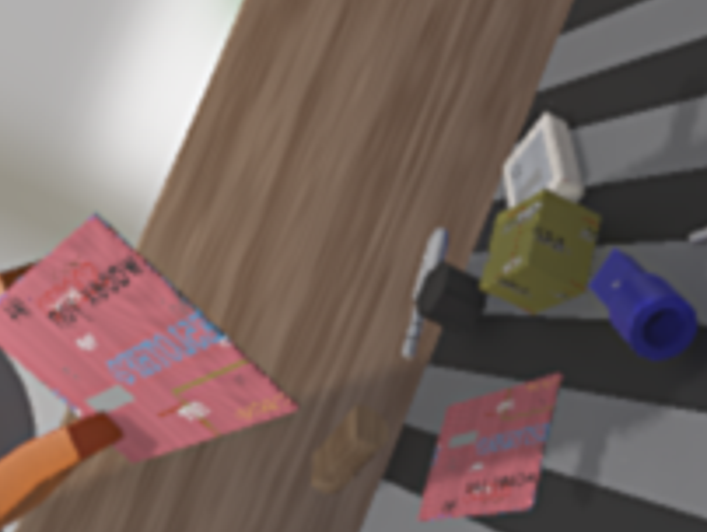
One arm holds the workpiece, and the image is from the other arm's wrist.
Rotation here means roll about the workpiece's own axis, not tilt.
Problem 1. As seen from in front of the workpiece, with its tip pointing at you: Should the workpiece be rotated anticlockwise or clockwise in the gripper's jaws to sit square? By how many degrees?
clockwise, 25 degrees
